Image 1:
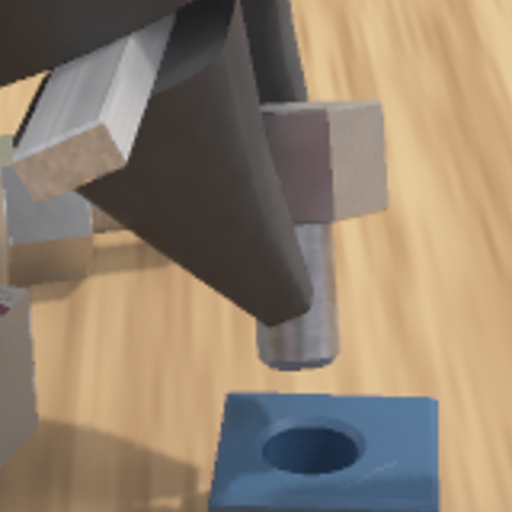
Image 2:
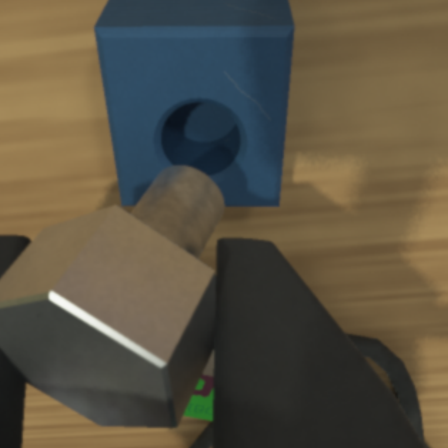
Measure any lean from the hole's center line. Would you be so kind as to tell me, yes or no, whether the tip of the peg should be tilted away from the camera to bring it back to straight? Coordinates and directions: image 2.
Yes
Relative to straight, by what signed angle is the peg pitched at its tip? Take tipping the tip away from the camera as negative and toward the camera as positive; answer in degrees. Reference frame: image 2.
+8°
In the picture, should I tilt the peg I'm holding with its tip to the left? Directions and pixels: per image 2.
Yes
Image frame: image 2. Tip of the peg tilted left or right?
Right
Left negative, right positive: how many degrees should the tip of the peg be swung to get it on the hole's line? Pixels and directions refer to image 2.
-19°
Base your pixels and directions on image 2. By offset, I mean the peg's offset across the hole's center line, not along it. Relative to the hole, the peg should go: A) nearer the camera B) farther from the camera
A
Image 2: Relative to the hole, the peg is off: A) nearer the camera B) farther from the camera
B
